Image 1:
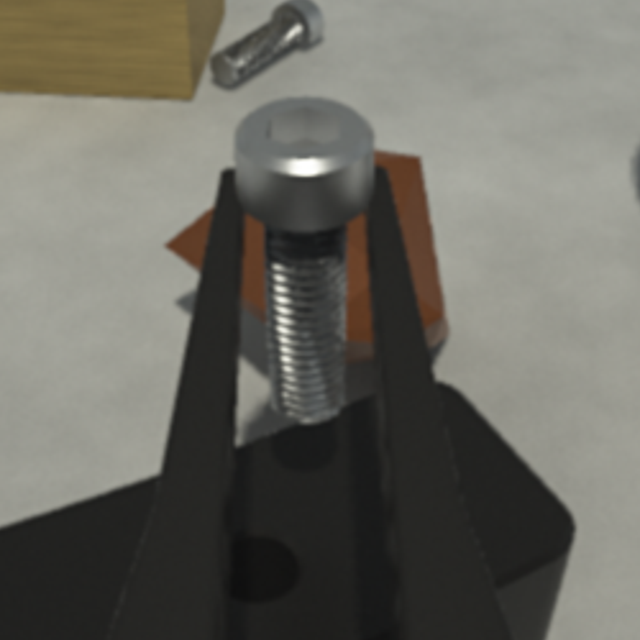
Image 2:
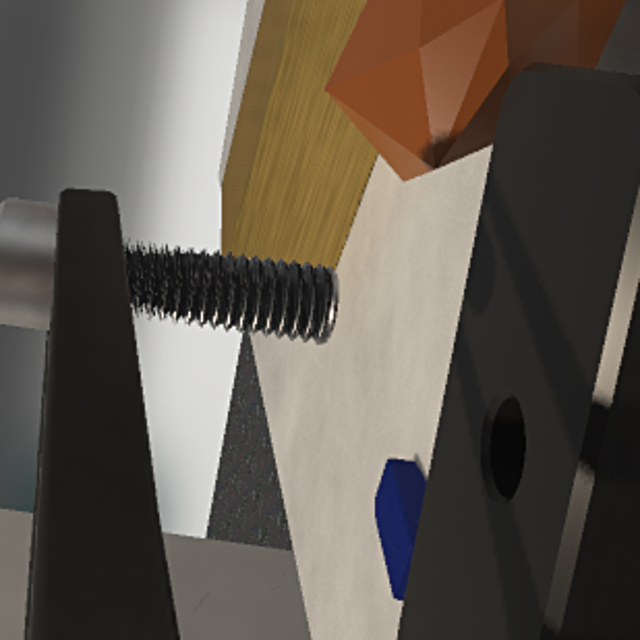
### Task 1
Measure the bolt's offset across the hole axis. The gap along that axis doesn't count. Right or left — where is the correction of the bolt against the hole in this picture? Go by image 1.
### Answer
Left
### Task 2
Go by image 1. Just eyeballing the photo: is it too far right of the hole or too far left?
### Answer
It's too far right.
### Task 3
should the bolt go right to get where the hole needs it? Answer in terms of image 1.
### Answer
no
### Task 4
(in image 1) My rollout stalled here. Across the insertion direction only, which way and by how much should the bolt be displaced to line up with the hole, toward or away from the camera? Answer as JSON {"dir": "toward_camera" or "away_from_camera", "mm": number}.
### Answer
{"dir": "toward_camera", "mm": 11.8}
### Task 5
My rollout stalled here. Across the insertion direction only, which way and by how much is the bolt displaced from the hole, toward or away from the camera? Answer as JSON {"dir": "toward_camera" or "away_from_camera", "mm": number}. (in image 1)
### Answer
{"dir": "away_from_camera", "mm": 11.8}
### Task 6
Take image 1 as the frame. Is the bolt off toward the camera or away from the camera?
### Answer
away from the camera
